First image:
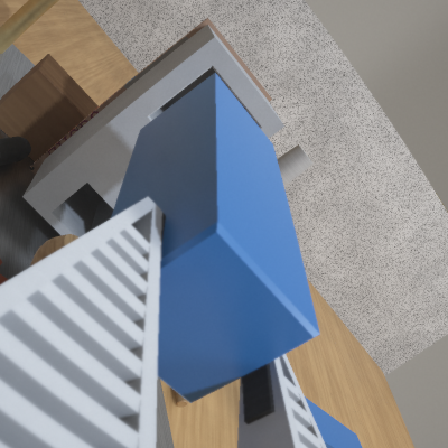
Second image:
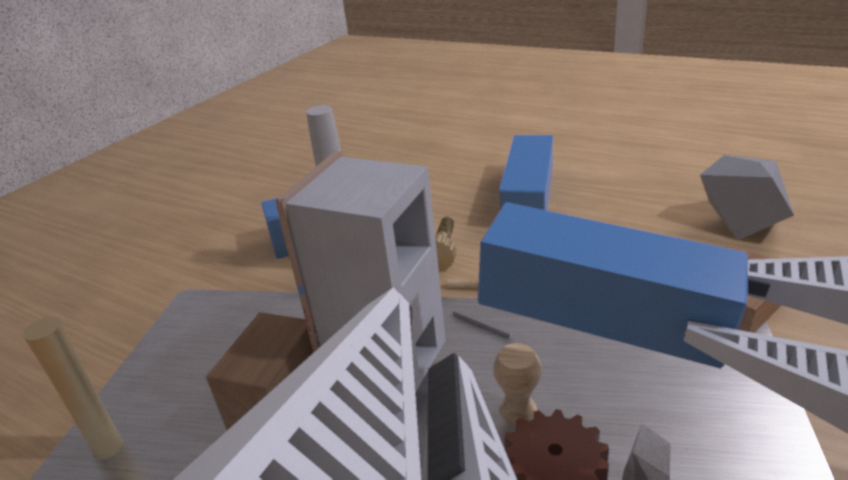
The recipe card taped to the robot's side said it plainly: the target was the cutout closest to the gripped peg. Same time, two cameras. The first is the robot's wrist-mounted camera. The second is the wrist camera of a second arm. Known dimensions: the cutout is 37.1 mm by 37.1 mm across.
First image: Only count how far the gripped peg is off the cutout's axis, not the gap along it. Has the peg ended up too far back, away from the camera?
No
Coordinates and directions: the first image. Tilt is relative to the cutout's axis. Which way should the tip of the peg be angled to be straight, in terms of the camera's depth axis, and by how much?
Away from the camera, 3°
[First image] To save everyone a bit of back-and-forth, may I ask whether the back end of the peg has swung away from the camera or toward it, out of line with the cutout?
Away
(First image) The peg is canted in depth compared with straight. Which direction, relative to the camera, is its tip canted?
Toward the camera
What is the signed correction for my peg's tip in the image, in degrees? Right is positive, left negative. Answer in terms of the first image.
-4°
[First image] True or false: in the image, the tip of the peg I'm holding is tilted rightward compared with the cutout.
True
